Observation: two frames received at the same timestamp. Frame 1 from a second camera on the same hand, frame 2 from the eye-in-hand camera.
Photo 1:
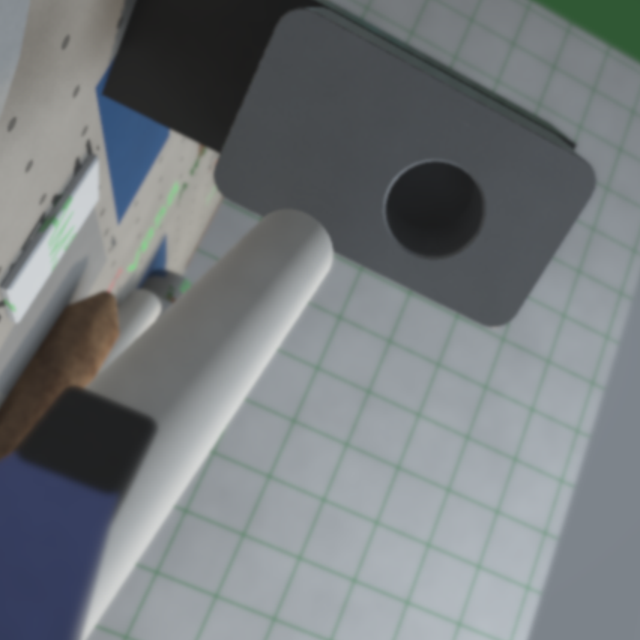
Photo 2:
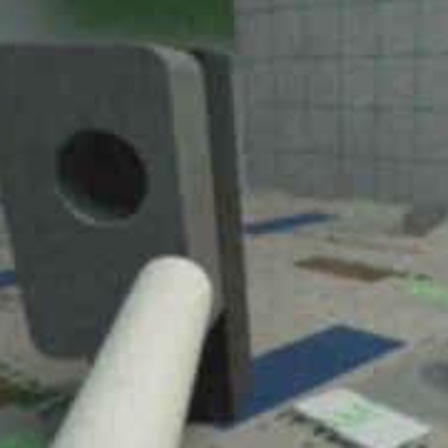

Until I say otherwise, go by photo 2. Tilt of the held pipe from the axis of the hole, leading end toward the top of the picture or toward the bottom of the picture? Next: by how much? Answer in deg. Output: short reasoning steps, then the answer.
Leading end at [174, 292]
50 mm back along its center line: [127, 423]
If it were straight, that would be at [81, 388]
The difference has a component of 37.4 px toward the bottom of the picture
At about 6.23 px/mm, that's 37.4 / 6.23 = 6.0 mm
Its back end leans asin(6.0 / 50) = 7° that way, so its leading end points toward the top of the picture
Answer: up, 7°
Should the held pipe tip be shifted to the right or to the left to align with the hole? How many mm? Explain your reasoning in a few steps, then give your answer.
Leading end at [174, 292], hole at [100, 178]
Gap along the axis ≈ 11.6 mm
Pushed straight in, it lands at [187, 278]
Its miss has a component of 74.0 px to the right
Scale that way ≈ 4.49 px/mm
Offset = 74.0 / 4.49 = 16.5 mm
Answer: left, 16.5 mm
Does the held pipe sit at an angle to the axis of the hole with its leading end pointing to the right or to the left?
left
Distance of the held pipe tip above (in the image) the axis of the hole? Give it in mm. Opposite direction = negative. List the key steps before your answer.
Leading end at [174, 292], hole at [100, 178]
Gap along the axis ≈ 11.6 mm
Pushed straight in, it lands at [187, 278]
Its miss has a component of 100.5 px toward the bottom of the picture
Scale that way ≈ 4.54 px/mm
Offset = 100.5 / 4.54 = 22.1 mm
Answer: -22.1
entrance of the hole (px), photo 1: [434, 210]
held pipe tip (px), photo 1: [291, 249]
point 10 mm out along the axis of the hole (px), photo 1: [436, 224]
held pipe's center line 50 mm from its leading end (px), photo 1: [183, 379]
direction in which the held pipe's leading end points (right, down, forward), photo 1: [0.16, -0.41, 0.90]
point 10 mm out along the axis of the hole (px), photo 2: [82, 184]
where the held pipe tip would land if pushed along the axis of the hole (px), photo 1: [299, 232]
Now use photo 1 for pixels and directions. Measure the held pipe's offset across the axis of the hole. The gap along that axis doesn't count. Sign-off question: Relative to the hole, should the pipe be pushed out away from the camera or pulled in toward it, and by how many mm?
In toward the camera, 8.6 mm
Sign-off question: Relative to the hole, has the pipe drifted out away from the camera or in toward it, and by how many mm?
Out away from the camera, 8.6 mm
